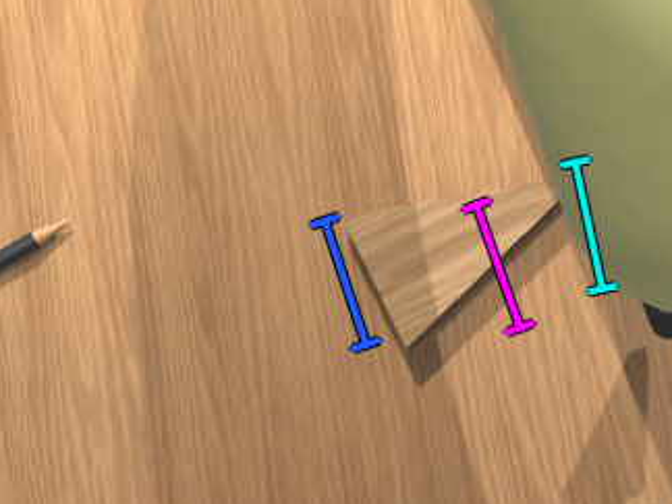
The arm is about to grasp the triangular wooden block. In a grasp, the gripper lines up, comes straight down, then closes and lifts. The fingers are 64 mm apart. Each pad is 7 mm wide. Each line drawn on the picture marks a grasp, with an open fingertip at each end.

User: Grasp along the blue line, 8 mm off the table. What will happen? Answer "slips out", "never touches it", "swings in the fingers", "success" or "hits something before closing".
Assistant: never touches it
